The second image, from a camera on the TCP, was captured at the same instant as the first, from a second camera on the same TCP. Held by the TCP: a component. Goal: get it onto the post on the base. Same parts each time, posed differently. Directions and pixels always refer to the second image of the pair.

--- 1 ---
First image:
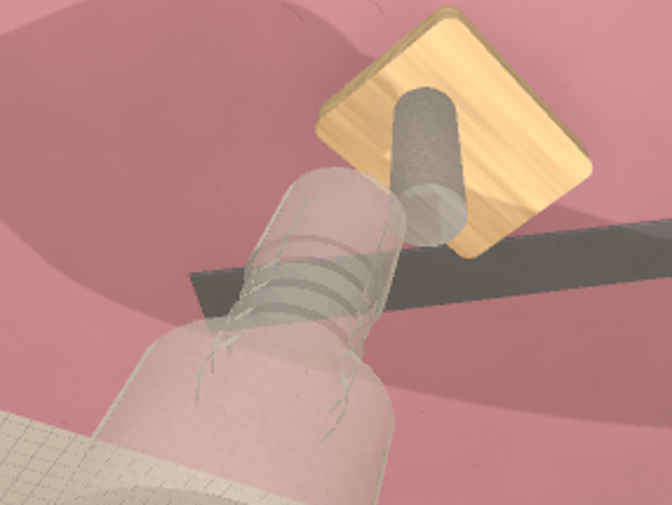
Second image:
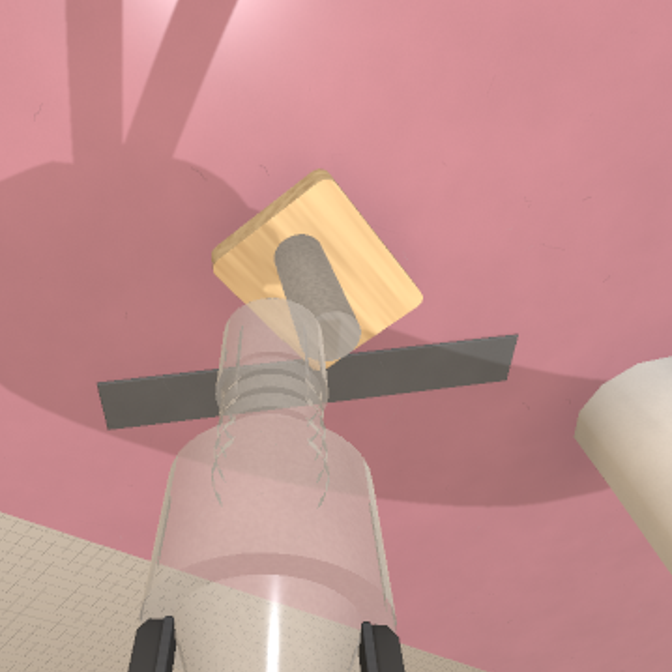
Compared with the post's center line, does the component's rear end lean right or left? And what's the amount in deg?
left, 9°

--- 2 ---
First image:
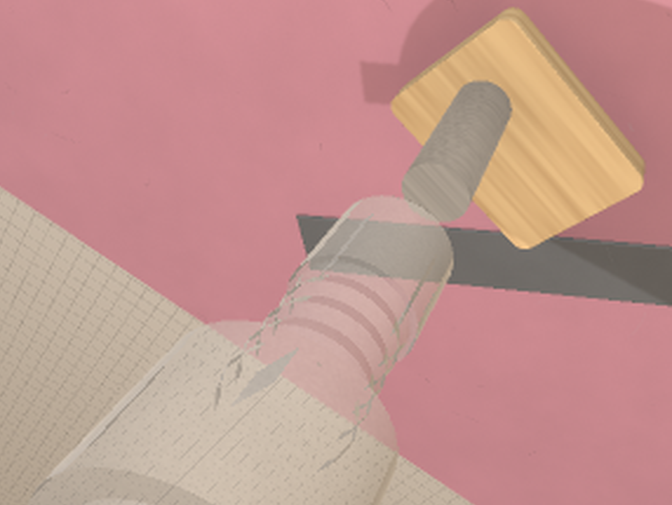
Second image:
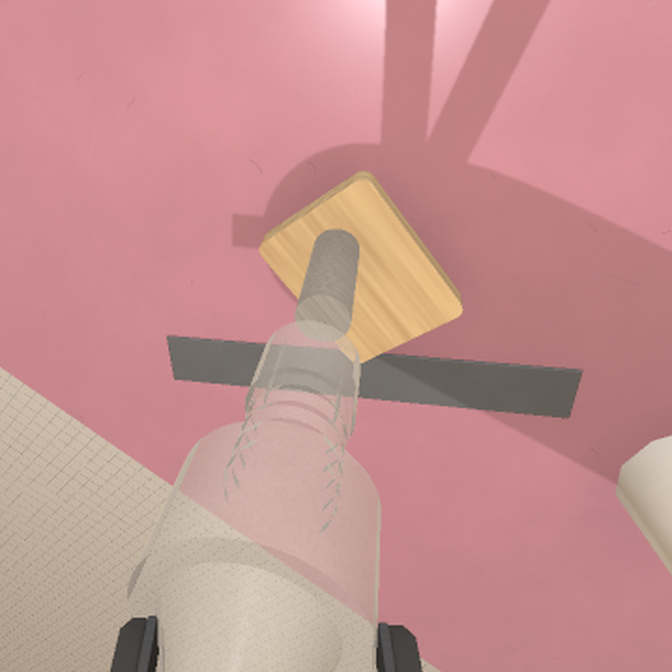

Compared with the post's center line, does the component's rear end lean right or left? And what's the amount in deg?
left, 1°

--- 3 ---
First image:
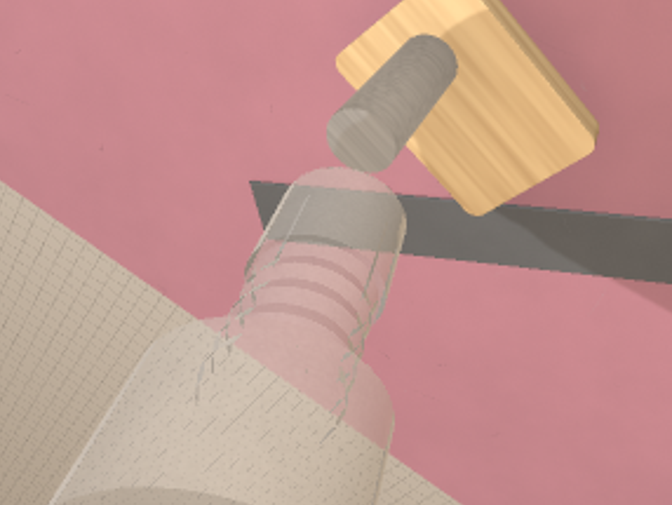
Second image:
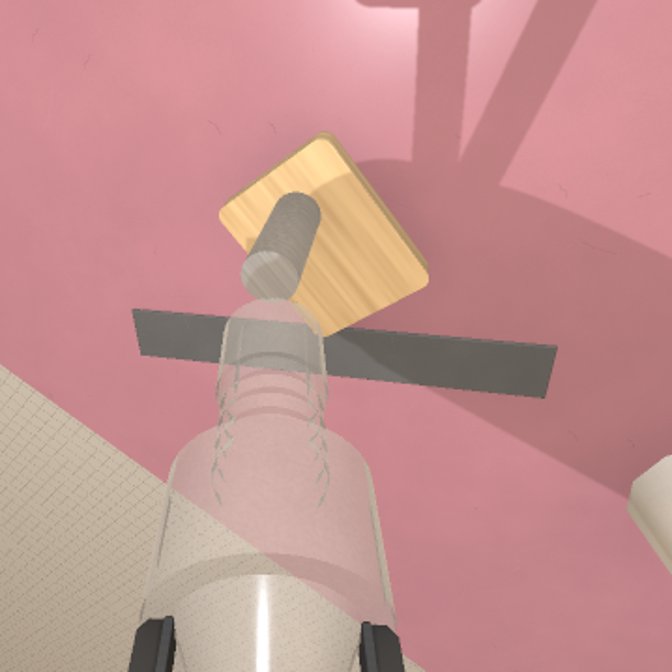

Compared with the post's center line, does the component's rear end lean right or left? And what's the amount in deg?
right, 11°

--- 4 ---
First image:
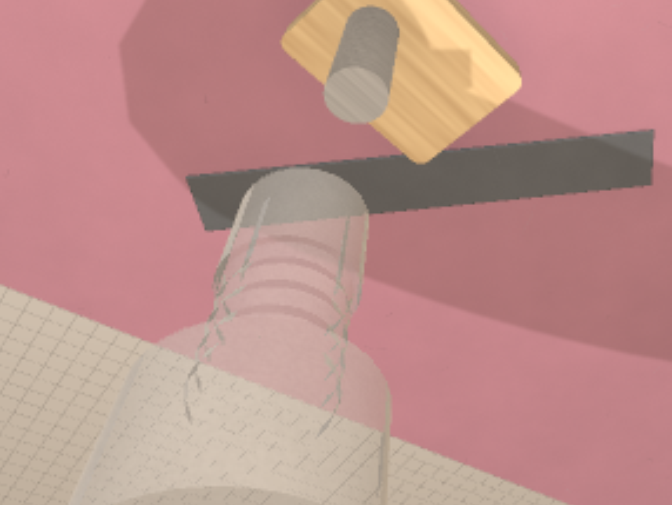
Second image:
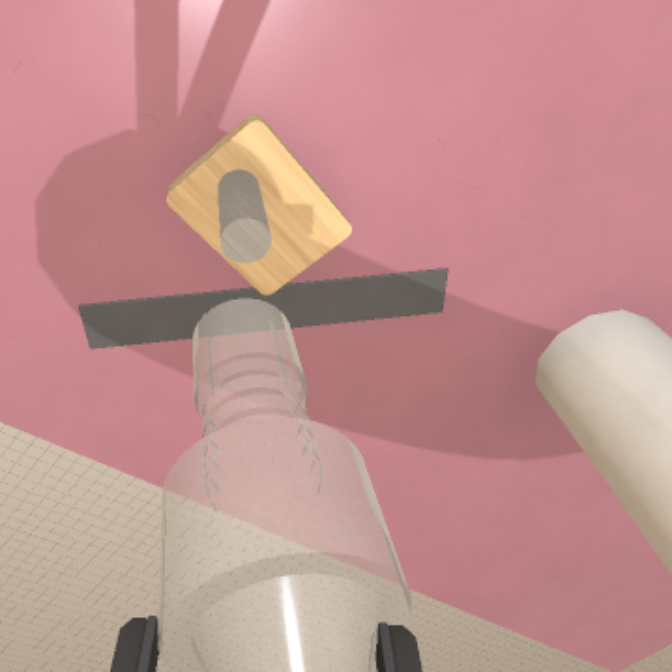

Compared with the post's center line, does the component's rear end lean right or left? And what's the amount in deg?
right, 2°

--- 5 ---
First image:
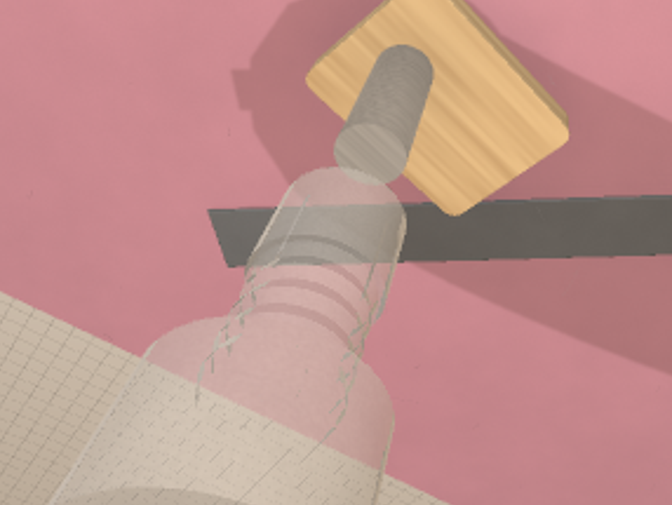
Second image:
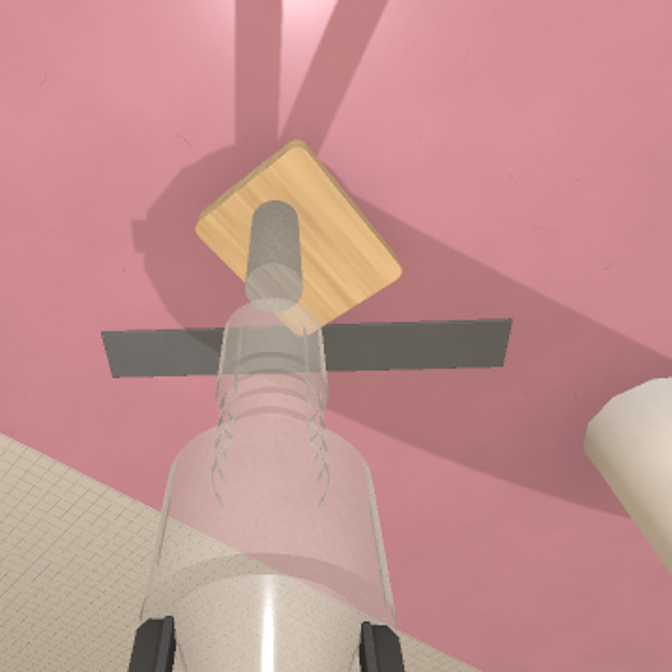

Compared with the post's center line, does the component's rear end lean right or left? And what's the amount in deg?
0°
